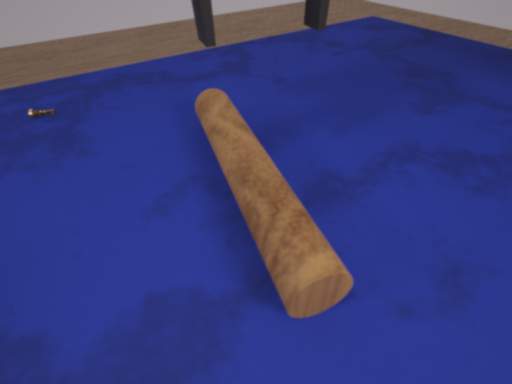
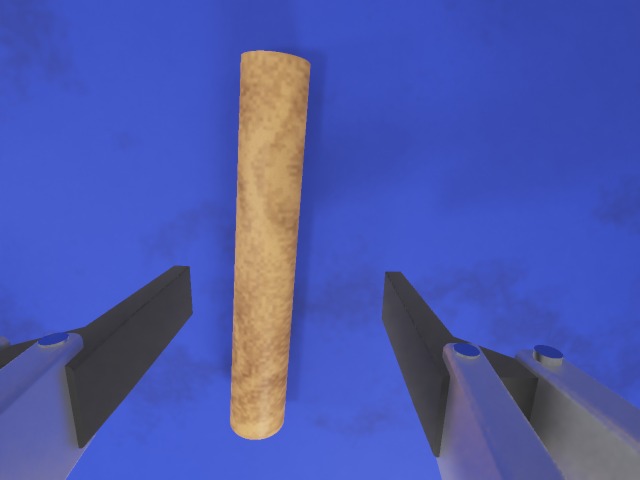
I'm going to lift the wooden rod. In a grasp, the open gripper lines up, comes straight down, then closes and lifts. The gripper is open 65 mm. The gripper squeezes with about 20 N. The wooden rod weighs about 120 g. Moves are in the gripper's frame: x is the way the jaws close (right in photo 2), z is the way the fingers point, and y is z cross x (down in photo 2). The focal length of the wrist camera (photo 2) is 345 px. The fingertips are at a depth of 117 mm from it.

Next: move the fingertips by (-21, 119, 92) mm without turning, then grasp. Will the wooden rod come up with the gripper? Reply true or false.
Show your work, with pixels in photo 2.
Open fingertips: (220, 401) and (316, 404)
Their height above the table: 8 mm
Way in: clear.
The fingers overlap it by 27 mm from their tips.
Width at the pads: 34 mm
Once gripped, the pads press on it head-on.
Weight: about 120 g
Center of mass: (265, 262), 104 mm horizontally from the middle of where it's gripped
The pads can hold that.
Answer: true
